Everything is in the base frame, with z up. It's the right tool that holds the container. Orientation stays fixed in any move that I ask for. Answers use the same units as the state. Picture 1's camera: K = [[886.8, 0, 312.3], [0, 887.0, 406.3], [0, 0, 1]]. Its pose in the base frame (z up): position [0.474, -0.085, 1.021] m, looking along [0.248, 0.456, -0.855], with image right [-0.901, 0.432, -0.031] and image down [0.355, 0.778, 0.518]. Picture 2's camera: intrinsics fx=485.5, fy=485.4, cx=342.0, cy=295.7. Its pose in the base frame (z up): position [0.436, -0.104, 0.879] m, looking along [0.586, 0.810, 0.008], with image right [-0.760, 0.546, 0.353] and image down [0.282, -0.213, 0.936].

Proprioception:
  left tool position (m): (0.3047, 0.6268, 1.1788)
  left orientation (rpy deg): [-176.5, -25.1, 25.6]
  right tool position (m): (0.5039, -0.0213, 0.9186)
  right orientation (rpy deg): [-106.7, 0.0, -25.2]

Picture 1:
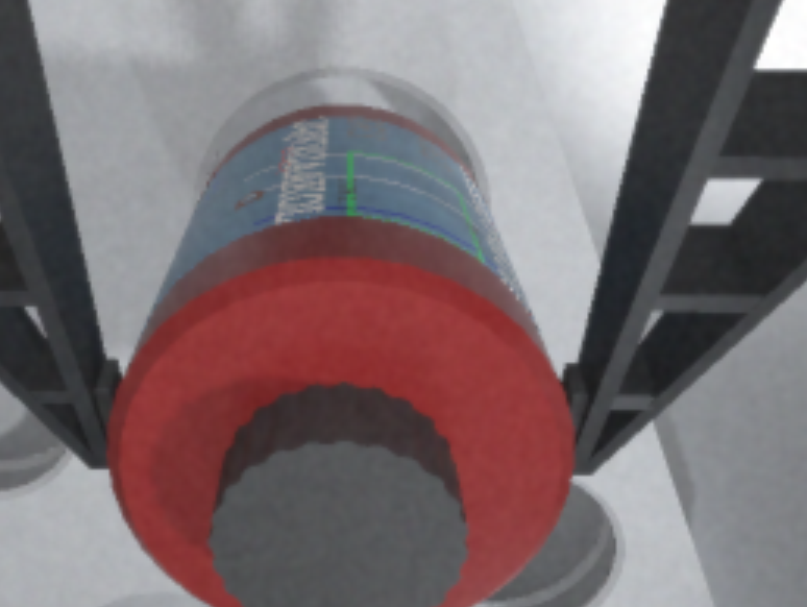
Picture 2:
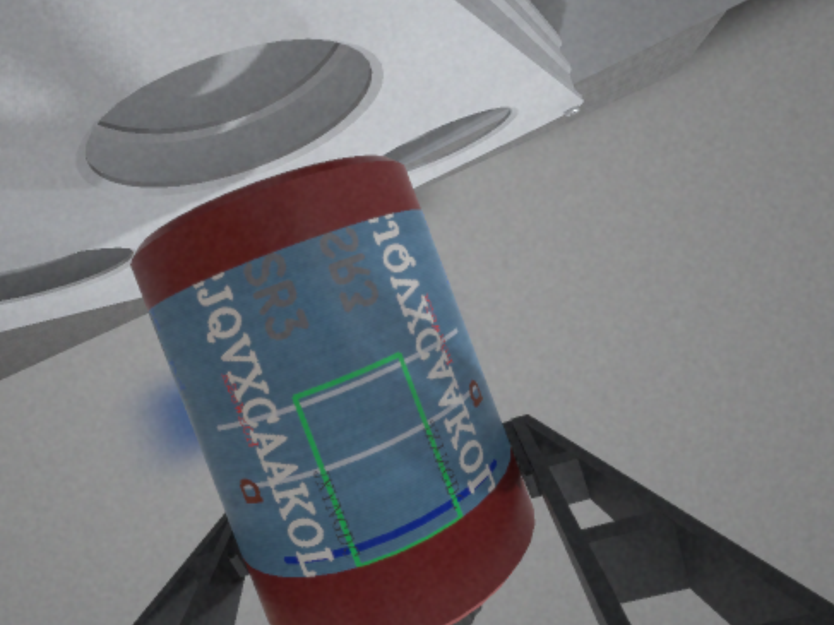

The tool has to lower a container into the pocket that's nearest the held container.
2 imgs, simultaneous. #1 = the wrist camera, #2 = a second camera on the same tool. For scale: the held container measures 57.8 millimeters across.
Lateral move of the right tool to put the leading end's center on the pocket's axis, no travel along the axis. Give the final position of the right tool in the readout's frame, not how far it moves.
(0.5039, -0.0213, 0.9186)
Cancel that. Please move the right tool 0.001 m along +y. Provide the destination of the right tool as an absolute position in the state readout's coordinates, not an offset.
(0.5039, -0.0203, 0.9186)
